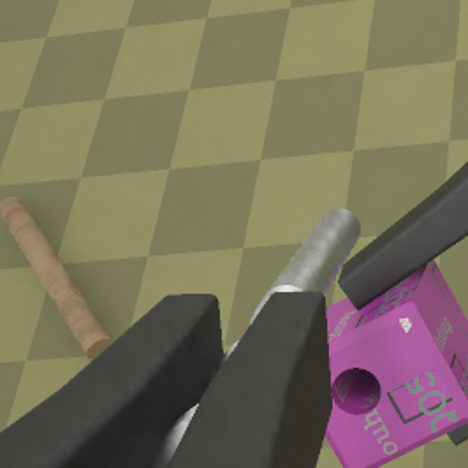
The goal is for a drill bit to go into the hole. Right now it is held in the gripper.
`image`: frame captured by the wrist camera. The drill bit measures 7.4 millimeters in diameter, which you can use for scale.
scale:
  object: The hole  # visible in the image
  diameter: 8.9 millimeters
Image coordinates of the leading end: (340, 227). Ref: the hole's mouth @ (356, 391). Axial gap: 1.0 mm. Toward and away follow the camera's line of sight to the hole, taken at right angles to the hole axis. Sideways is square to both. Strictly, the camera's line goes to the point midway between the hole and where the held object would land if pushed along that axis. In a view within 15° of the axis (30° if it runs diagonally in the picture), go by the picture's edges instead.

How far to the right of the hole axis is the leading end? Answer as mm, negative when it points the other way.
-17.2
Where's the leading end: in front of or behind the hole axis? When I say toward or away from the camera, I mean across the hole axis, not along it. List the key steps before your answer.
Leading end at (340, 227), hole at (356, 391)
Gap along the axis ≈ 1.0 mm
Pushed straight in, it lands at (341, 225)
Its miss has a component of 138.1 px toward the viewer
Scale that way ≈ 5.38 px/mm
Offset = 138.1 / 5.38 = 25.7 mm
Answer: in front
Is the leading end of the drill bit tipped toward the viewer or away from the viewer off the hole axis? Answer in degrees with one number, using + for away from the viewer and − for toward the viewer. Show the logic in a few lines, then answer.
If it were straight, the drill bit would be seen about 19° from end-on
It's seen about 22° from end-on
Its rear end leans 22 - 19 = 3° away from the viewer, so its leading end points toward the viewer
Answer: -3
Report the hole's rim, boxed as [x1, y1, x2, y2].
[331, 368, 381, 414]
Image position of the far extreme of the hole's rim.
(344, 411)
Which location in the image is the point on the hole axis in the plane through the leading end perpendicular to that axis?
(355, 393)
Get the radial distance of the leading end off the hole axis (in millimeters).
30.9
